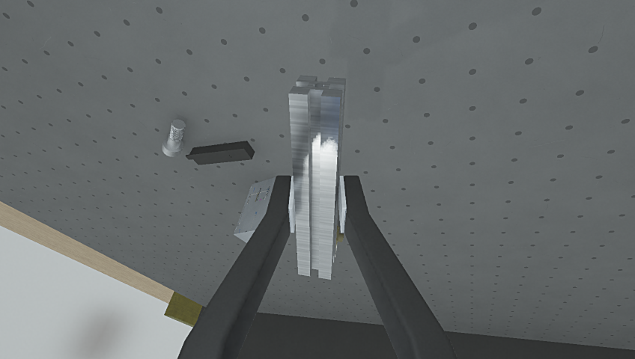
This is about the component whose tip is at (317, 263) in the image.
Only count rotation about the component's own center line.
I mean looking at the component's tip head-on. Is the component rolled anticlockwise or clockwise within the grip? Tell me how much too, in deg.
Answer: 10.4° anticlockwise
